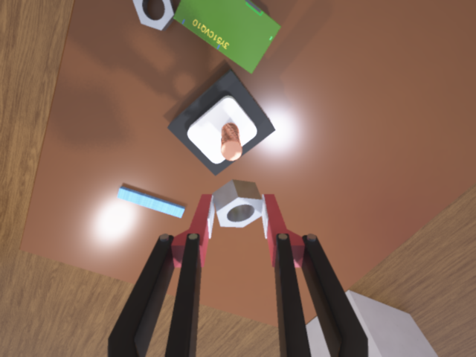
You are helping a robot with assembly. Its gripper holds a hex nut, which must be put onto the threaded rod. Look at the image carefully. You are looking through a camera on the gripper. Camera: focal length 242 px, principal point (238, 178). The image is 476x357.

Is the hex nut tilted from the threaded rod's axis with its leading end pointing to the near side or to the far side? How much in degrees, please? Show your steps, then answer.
Leading end at (235, 195)
10 mm back along its center line: (238, 205)
If it were straight, that would be at (235, 203)
The difference has a component of 3.3 px to the far side
At about 1.14 px/mm, that's 3.3 / 1.14 = 2.9 mm
Its back end leans asin(2.9 / 10) = 17° that way, so its leading end points to the near side
So: 17° to the near side
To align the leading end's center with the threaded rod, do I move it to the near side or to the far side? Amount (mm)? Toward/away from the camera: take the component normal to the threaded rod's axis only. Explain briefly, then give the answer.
Leading end at (235, 195), threaded rod at (231, 151)
Gap along the axis ≈ 48.5 mm
Pushed straight on, it lands at (233, 166)
Its miss has a component of 15.3 px to the far side
Scale that way ≈ 1.0 px/mm
Offset = 15.3 / 1.0 = 15.3 mm
So: 15.3 mm to the near side
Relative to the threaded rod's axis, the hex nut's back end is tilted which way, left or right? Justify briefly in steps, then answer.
Leading end at (235, 195)
10 mm back along its center line: (238, 205)
If it were straight, that would be at (235, 203)
The difference has a component of 2.6 px right
At about 1.39 px/mm, that's 2.6 / 1.39 = 1.9 mm
Its back end leans asin(1.9 / 10) = 11° that way, so its leading end points left
So: Right
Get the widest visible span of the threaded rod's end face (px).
20
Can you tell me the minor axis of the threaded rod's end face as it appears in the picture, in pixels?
19
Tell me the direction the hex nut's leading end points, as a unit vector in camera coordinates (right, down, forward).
[-0.25, -0.70, 0.67]
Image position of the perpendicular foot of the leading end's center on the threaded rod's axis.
(233, 177)
